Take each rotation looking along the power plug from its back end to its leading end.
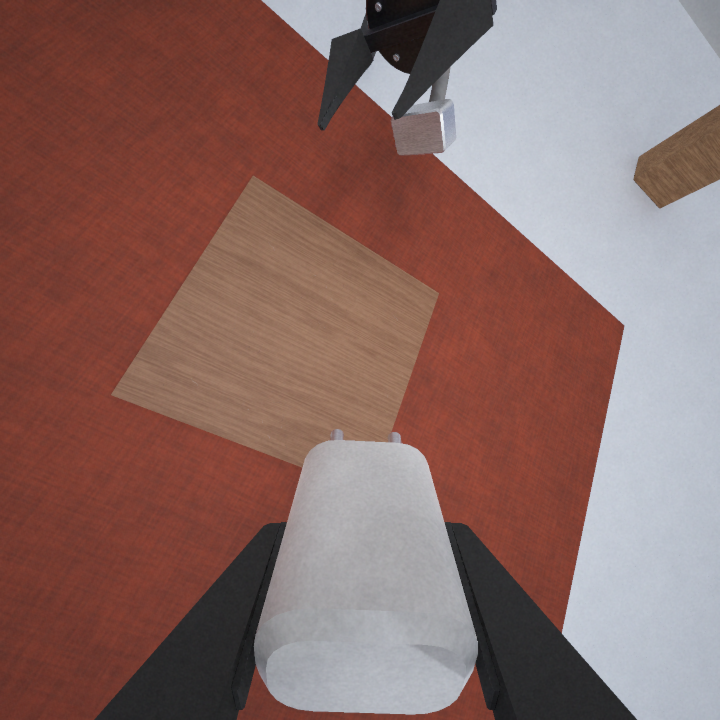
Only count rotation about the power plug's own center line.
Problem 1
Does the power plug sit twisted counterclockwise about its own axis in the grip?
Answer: No
